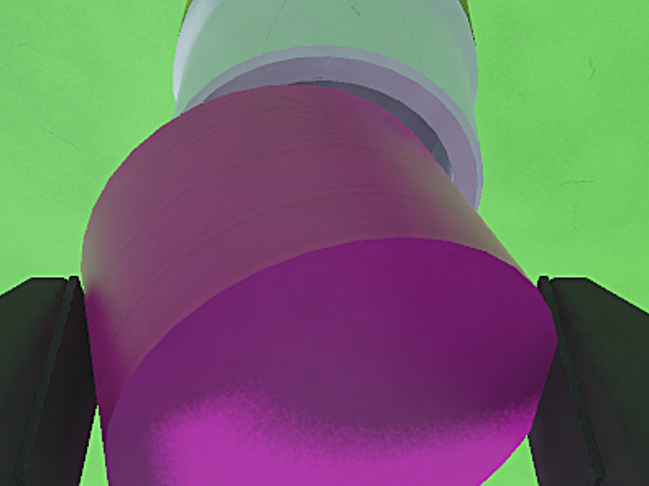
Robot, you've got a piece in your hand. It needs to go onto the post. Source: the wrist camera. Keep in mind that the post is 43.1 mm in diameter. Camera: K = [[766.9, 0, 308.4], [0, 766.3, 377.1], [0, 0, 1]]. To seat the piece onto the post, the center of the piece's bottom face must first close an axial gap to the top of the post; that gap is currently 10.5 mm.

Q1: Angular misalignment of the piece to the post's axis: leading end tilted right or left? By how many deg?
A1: left, 17°
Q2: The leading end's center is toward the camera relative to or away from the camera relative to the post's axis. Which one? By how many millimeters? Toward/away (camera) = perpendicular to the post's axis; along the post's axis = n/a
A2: away, 2 mm
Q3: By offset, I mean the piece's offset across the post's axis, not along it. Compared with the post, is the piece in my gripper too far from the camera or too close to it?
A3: It's too far from the camera.
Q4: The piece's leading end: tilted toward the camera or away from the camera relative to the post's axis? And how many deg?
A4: away, 8°
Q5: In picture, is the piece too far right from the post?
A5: No
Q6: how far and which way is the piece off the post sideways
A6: 6 mm left
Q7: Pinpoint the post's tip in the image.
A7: [321, 200]
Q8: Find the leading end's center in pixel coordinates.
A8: [272, 264]
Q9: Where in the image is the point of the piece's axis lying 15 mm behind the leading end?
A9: [303, 339]
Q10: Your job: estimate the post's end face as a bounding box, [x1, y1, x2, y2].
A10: [168, 56, 476, 304]
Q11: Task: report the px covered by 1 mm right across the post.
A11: 7.4
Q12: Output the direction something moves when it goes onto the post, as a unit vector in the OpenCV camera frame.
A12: [0.03, -0.79, 0.61]
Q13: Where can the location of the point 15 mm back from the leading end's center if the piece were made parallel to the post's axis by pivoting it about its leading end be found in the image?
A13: [264, 354]
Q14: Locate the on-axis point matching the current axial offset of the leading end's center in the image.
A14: [320, 253]
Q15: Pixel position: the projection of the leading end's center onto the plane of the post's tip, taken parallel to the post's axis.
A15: [276, 210]
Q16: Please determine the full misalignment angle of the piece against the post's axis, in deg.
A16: 19°
